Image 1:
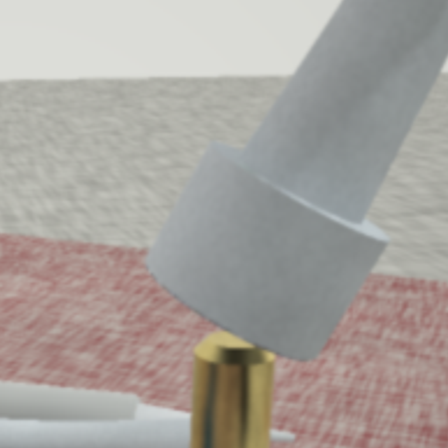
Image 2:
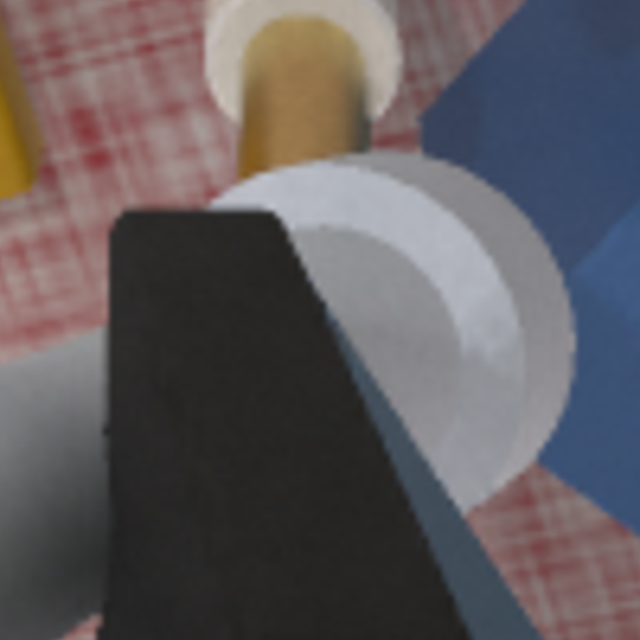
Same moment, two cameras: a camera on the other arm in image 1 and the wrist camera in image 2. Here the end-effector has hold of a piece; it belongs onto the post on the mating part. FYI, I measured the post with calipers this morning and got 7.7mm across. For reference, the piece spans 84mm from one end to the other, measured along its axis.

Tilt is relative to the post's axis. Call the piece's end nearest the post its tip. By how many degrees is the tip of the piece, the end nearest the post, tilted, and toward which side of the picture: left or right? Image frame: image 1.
27° to the left
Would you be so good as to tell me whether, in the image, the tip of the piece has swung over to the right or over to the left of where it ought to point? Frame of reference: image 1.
It has swung 27° over to the left.
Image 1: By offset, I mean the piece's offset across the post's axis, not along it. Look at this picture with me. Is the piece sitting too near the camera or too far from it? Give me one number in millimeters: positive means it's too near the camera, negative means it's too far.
+4.4 mm
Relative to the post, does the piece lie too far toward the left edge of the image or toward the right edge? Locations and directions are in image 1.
It lies too far toward the left edge.
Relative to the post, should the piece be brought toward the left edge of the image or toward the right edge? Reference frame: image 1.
It should be brought toward the right edge.
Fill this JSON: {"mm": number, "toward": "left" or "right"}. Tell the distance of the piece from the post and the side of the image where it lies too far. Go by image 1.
{"mm": 0.7, "toward": "left"}
